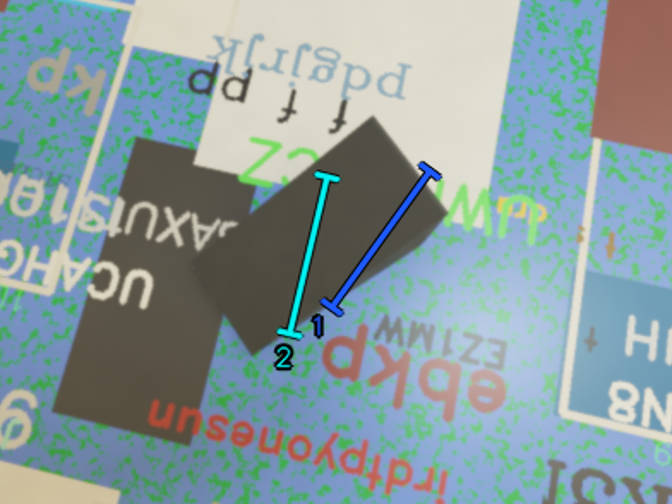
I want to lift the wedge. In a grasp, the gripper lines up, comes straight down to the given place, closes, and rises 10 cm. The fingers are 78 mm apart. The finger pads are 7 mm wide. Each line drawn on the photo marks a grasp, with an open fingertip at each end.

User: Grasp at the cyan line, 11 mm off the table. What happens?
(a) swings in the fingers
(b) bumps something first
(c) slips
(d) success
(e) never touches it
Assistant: b
